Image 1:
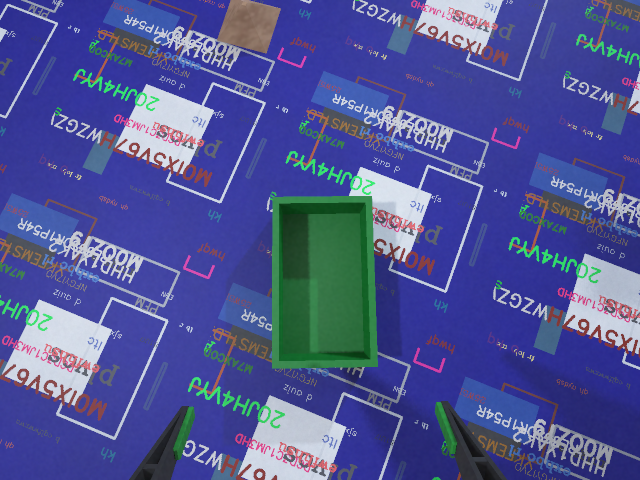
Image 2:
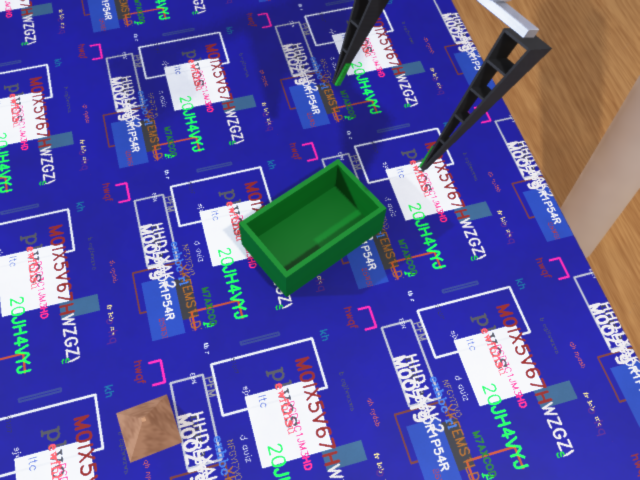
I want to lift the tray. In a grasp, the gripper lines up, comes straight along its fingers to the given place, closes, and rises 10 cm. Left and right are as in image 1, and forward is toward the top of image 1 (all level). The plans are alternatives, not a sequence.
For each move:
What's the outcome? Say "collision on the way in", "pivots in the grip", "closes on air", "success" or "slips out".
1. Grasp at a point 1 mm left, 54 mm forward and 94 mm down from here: success
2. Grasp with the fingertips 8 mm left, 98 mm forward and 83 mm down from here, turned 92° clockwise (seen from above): success
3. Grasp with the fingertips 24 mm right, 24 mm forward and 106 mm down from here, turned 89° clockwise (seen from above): success
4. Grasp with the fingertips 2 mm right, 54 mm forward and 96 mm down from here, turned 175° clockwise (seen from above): success
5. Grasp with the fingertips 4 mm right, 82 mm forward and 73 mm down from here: closes on air
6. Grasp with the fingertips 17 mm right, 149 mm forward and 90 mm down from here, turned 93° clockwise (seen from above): collision on the way in
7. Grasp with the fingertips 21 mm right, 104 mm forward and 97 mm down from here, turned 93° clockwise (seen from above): success
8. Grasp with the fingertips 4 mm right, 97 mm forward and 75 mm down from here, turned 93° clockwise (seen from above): closes on air
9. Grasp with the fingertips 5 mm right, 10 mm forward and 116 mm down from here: collision on the way in
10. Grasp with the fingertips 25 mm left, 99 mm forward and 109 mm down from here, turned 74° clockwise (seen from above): collision on the way in
